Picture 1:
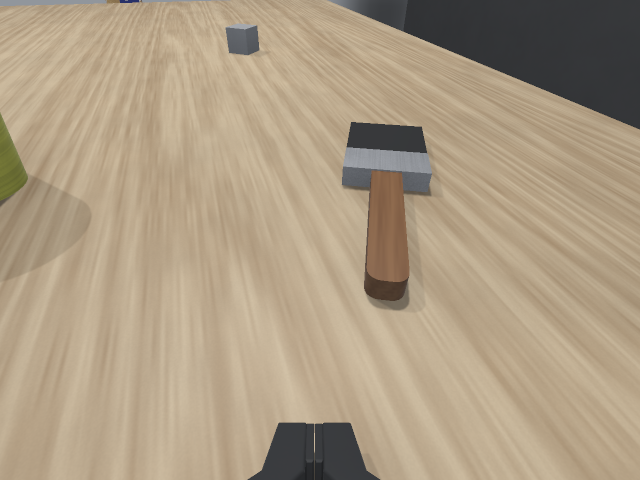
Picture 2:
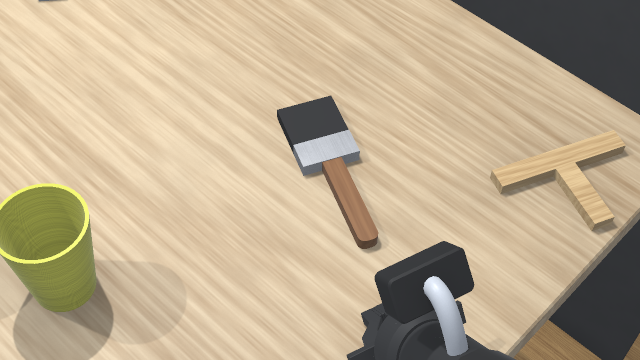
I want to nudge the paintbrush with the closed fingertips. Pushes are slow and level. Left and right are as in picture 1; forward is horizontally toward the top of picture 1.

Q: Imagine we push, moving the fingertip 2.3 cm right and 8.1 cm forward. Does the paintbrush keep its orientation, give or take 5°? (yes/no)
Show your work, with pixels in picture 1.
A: The push goes from (314, 439) to (364, 253).
In picture 1, it goes mostly up.
The center of mass is at (385, 173).
The push's line passes through the center of mass.
Pushing up, through the center of mass, slides it with almost no turn.
Answer: yes
